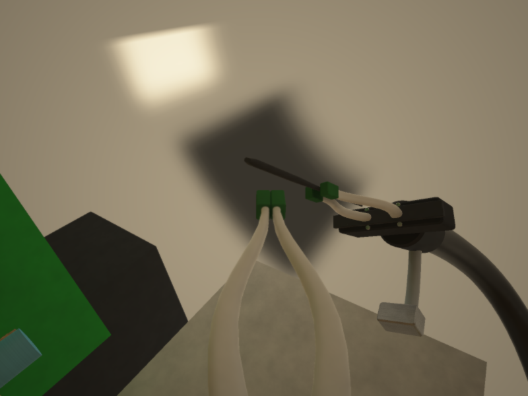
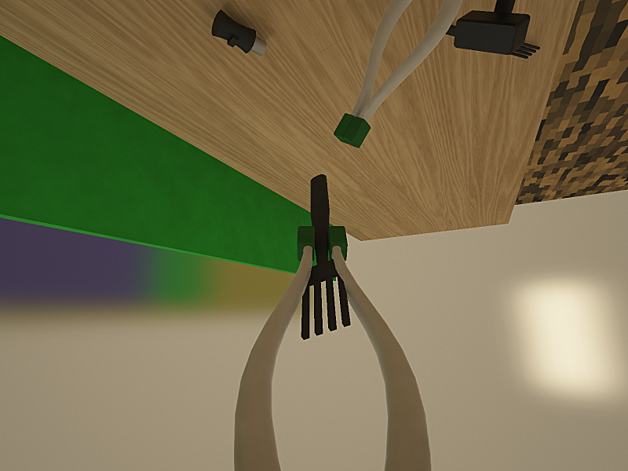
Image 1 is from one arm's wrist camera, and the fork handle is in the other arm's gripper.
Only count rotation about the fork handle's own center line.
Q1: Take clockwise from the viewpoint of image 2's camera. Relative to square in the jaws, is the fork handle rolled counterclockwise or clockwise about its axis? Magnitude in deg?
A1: Counterclockwise, 26 deg
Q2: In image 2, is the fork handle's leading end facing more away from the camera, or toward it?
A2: Away
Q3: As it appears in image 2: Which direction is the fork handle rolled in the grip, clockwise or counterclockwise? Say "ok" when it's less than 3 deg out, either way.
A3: Counterclockwise
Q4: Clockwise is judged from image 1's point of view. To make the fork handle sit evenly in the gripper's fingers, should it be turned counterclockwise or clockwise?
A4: Counterclockwise
